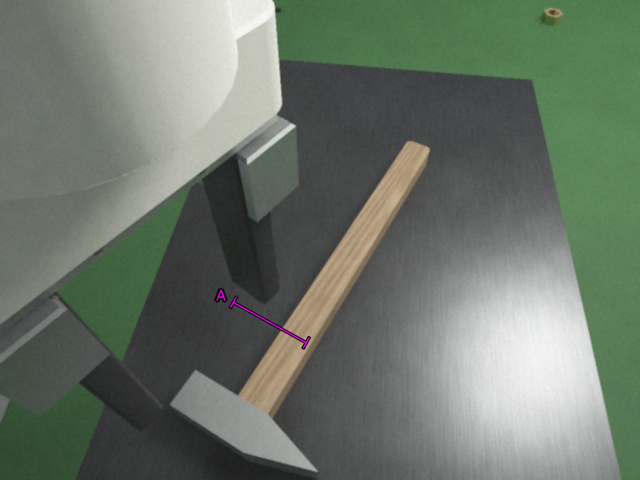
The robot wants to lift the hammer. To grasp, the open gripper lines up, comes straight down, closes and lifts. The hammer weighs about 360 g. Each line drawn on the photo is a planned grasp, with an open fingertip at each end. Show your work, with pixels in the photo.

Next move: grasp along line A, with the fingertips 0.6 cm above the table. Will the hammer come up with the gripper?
Open fingertips: (233, 302) and (306, 342)
Way in: a finger hits the hammer at (315, 324).
Answer: No.
